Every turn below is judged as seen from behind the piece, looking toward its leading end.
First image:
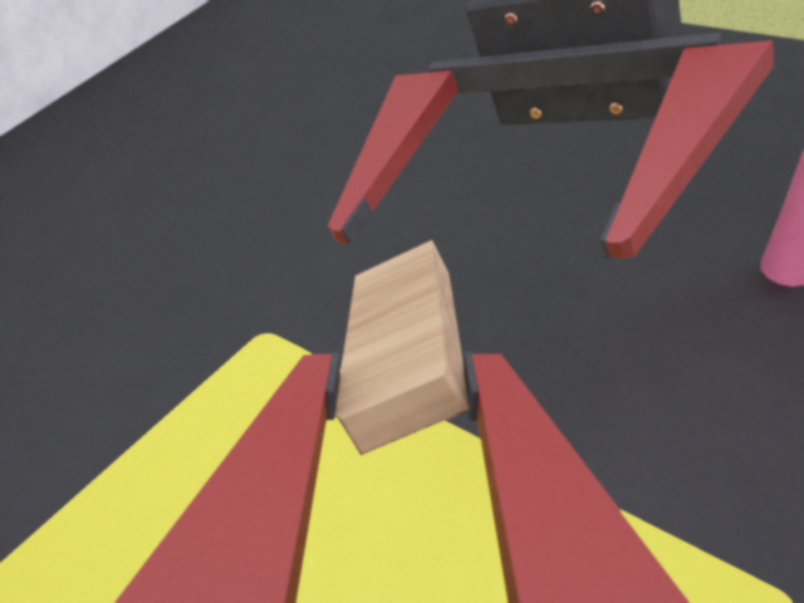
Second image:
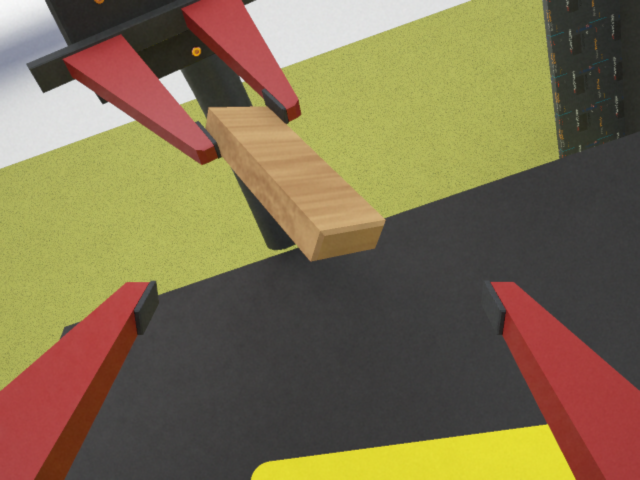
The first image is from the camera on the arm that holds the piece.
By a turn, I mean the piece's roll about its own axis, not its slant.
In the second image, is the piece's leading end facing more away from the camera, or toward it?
toward

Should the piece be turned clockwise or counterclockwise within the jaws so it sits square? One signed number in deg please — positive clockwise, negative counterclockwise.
26

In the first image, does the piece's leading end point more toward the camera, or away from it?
away

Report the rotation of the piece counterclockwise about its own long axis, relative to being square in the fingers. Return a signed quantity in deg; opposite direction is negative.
26
